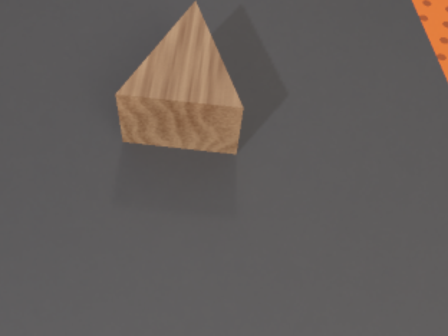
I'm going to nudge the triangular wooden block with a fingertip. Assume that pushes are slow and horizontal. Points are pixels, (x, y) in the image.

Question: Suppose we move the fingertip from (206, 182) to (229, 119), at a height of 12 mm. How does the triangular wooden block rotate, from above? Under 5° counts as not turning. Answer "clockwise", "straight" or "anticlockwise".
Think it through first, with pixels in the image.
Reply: In the image, it goes mostly up.
The center of mass is at (184, 89). Projected to the push's height, it's at (184, 97).
The push's line passes right of the center of mass.
Pushing up, right of the center of mass, turns it counterclockwise.
Answer: anticlockwise
